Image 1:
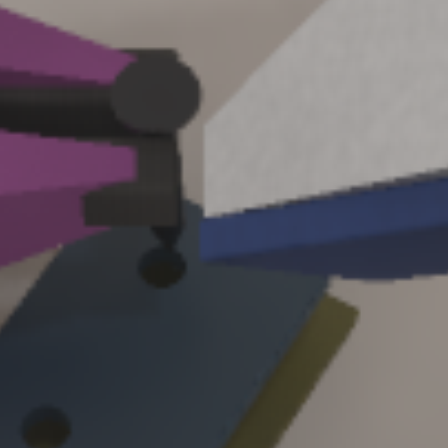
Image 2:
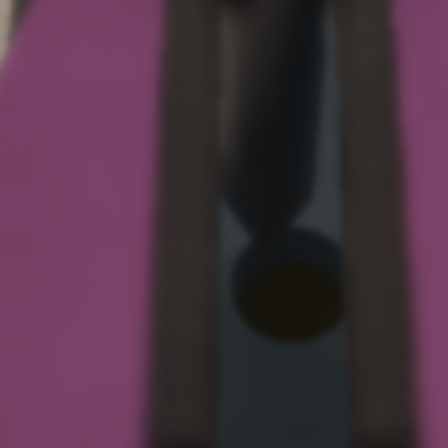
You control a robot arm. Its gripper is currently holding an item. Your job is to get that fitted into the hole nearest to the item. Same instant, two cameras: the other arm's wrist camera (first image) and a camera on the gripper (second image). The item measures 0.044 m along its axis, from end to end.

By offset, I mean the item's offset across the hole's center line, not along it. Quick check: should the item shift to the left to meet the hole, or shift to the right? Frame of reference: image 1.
It should shift to the left.

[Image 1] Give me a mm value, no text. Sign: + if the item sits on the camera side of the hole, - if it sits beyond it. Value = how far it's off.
-2

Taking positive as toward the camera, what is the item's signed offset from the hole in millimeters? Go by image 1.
-2 mm

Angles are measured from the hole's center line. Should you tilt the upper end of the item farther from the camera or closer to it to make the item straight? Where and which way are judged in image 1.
farther

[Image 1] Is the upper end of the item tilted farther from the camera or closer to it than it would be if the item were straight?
closer

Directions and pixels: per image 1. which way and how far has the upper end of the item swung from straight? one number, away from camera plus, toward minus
-1.8°
